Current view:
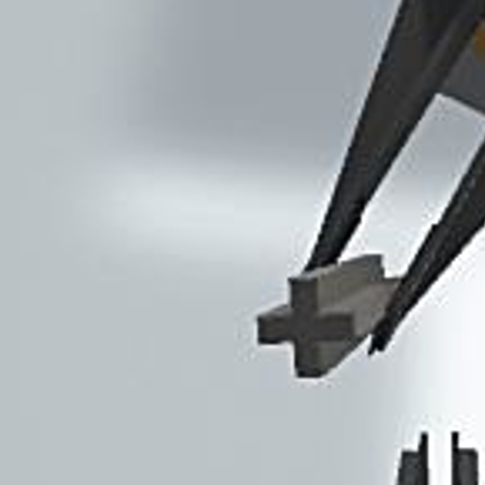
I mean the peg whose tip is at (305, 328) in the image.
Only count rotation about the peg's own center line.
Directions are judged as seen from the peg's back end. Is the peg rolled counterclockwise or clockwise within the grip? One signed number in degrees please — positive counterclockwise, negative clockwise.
-29
